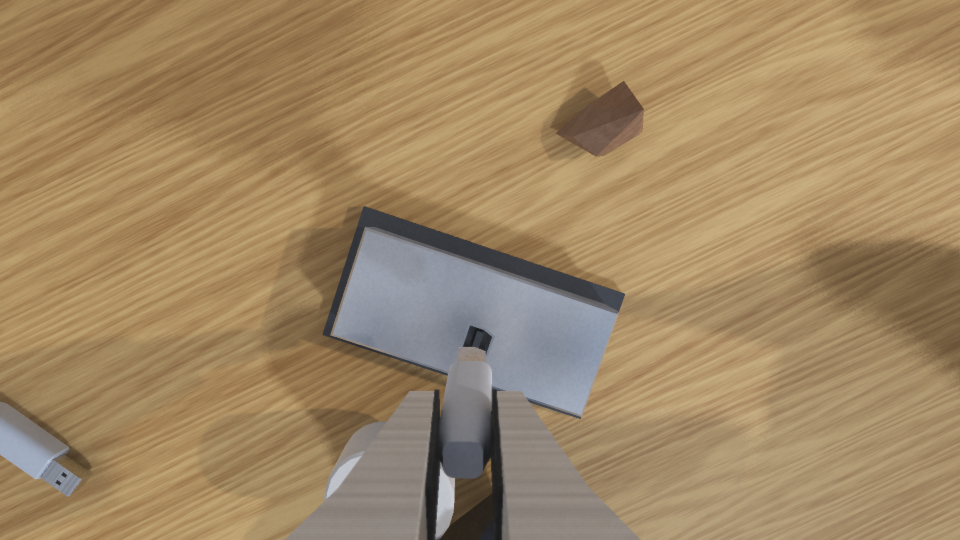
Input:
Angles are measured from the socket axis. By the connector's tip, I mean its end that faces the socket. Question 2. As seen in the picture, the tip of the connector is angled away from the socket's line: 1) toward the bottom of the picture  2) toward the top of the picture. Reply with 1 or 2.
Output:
2
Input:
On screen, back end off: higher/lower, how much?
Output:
Lower, 11°
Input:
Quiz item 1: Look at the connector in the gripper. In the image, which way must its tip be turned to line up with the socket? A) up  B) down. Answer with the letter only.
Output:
B
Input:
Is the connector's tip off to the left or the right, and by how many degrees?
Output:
The right, 3°
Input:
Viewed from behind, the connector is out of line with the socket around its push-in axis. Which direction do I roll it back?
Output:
Clockwise
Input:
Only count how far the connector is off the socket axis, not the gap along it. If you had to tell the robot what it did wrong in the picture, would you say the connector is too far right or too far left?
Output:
I'd say it's too far left.
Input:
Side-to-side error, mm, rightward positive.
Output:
-2.1 mm
